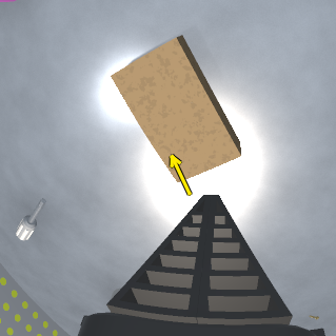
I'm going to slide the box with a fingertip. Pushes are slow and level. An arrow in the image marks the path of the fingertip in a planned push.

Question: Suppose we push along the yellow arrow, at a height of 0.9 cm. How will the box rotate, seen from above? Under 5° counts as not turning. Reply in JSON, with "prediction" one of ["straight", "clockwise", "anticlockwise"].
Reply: {"prediction": "clockwise"}
